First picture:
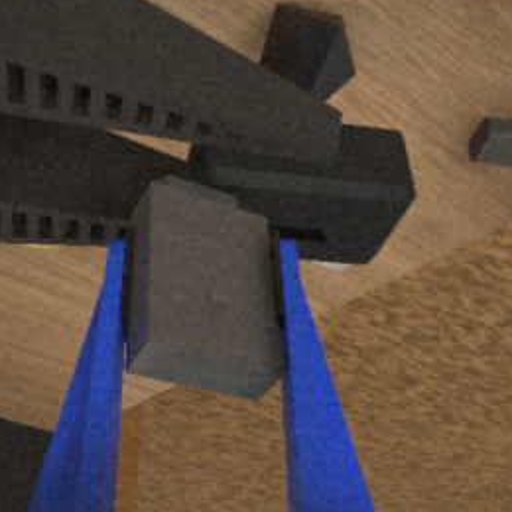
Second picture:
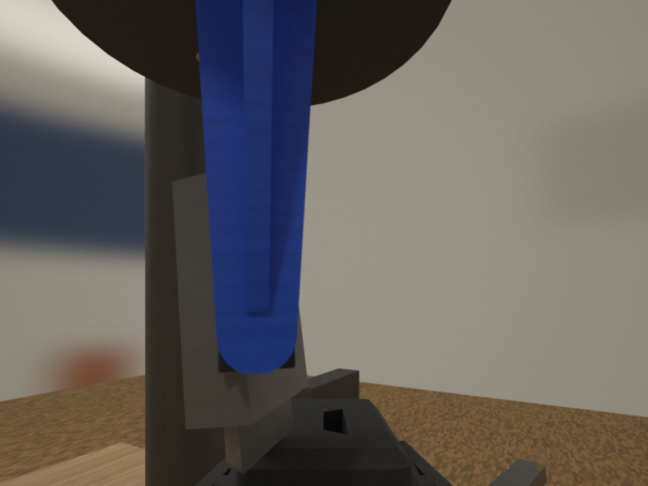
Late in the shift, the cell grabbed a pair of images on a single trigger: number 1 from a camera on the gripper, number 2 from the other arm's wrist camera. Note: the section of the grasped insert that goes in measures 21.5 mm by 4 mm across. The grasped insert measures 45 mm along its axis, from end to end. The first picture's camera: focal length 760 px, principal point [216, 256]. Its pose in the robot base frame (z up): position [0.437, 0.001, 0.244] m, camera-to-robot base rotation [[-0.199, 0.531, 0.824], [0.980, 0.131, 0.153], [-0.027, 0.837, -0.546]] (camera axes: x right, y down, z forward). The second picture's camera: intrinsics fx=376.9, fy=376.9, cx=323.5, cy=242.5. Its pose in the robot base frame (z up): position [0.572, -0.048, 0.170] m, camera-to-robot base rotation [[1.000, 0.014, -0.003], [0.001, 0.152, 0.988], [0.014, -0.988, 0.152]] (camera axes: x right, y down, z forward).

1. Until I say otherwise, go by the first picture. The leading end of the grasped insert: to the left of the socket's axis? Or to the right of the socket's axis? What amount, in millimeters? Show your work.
Leading end at [199, 191], socket at [283, 232]
Gap along the axis ≈ 0.7 mm
Pushed straight in, it lands at [198, 189]
Its miss has a component of 81.5 px left
Scale that way ≈ 4.53 px/mm
Offset = 81.5 / 4.53 = 18.0 mm
=> 18.0 mm left
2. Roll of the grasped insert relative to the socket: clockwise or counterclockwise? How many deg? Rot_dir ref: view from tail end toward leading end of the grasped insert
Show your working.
Across its leading end, its midline runs from [156, 178] to [239, 204]
Matched to the socket, that would run from [153, 186] to [243, 196]
So it's rolled about 15° clockwise
=> 15 degrees clockwise
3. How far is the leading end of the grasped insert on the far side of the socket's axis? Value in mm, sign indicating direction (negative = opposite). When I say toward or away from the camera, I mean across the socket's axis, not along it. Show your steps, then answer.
The first picture: leading end at [199, 191], socket at [283, 232]
The second picture: leading end at [261, 448], socket at [334, 420]
Let g be the gap along the axis, d the offset away from the first picture's camera, and s the offset to the right in the first picture
s ≈ -18.0 mm
In the first picture it looks -10.4 mm out along the axis: 0.82 g + 0.57 d + 0.04 s = -10.4
In the second picture it looks -12.2 mm across the axis (right is positive): 0.96 d - 0.29 s = -12.2
Solving: g = 0.8 mm, d = -18.1 mm
=> -18.1
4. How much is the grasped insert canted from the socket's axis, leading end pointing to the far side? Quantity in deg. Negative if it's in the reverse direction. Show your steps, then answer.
Leading end at [199, 191]
30 mm back along its center line: [203, 305]
If it were straight, that would be at [202, 317]
The difference has a component of 10.2 px to the near side
At about 2.63 px/mm, that's 10.2 / 2.63 = 3.9 mm
Its tail end leans asin(3.9 / 30) = 7° that way, so its leading end points to the far side
=> 7
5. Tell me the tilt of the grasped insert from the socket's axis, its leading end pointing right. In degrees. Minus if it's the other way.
-1
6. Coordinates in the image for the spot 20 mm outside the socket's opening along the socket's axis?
[291, 308]
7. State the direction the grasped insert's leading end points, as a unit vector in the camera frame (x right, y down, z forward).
[-0.04, -0.76, 0.65]
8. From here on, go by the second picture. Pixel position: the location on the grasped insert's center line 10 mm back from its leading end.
[255, 386]
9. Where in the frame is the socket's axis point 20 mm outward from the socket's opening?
[333, 328]
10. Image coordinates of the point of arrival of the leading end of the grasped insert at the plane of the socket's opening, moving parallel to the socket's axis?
[261, 452]
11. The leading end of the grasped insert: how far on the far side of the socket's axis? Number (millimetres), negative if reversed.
-21.5
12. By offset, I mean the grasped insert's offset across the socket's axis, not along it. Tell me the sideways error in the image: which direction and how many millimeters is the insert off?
Left, 13.9 mm
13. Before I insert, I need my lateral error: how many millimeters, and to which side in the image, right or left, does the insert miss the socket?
13.9 mm, left
